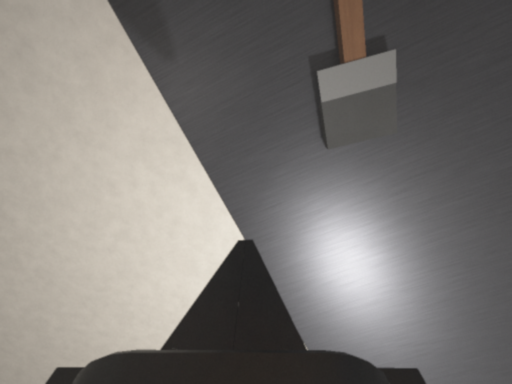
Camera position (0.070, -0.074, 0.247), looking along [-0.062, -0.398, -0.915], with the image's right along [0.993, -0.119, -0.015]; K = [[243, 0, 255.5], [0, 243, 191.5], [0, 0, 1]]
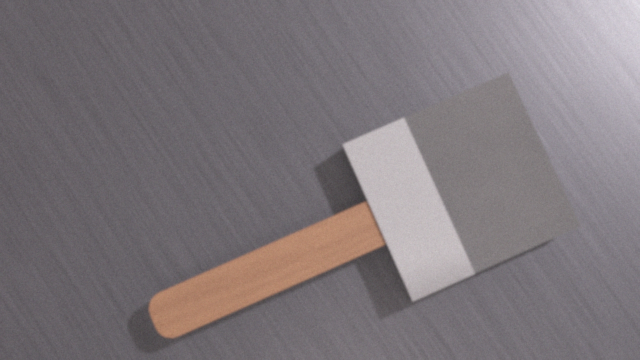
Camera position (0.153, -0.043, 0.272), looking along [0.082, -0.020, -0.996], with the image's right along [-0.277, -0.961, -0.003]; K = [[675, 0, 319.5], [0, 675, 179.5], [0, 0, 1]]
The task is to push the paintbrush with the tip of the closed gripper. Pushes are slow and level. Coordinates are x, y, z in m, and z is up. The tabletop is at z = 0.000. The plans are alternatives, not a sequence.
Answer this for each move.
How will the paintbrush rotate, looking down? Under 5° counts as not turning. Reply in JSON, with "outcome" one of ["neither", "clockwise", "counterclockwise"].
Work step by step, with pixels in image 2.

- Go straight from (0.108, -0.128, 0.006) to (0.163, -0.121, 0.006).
Center of mass: (396, 213)
Path: (563, 287) to (502, 158)
Looking along the push, its line passes 0.048 m right of the center of mass.
Pushing on the right turns it counterclockwise.
Answer: {"outcome": "counterclockwise"}

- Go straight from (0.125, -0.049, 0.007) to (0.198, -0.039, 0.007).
Center of mass: (396, 213)
Path: (356, 303) to (280, 130)
Looking along the push, its line passes 0.029 m left of the center of mass.
Pushing on the left turns it clockwise.
Answer: {"outcome": "clockwise"}
